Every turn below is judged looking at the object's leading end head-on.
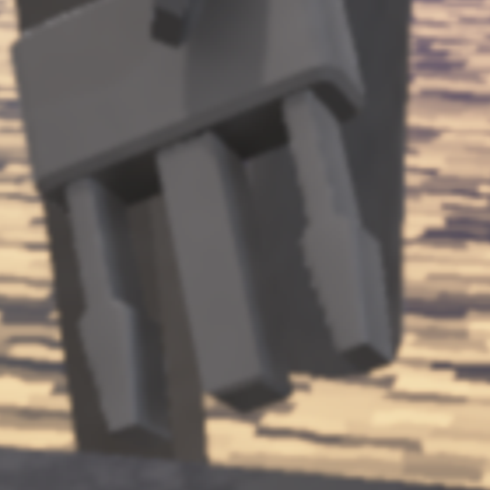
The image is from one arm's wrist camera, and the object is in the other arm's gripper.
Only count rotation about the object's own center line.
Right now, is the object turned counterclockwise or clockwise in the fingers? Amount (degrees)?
32 degrees counterclockwise
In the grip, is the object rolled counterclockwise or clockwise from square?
counterclockwise
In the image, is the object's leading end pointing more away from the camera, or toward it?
toward
